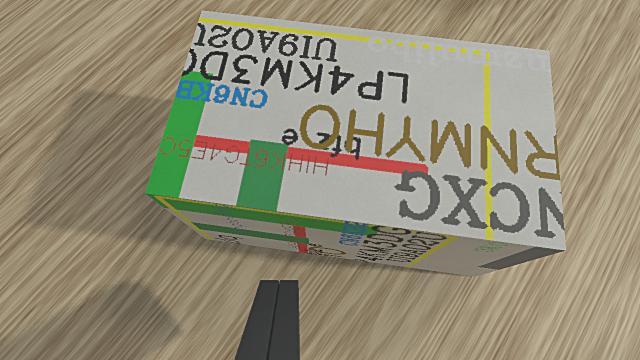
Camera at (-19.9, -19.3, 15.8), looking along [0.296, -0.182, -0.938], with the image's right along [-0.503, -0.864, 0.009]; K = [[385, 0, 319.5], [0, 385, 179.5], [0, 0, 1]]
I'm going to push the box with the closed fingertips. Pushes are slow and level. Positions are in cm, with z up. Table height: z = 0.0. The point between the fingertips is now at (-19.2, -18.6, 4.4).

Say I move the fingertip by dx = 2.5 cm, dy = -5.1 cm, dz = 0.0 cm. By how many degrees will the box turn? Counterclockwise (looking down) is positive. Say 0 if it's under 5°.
14
